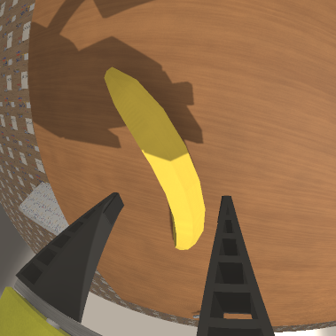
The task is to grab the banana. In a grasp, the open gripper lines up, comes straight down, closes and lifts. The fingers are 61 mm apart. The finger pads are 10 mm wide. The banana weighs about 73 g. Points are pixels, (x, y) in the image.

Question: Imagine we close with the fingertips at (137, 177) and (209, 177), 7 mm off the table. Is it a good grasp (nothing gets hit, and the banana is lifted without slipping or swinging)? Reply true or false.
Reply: true
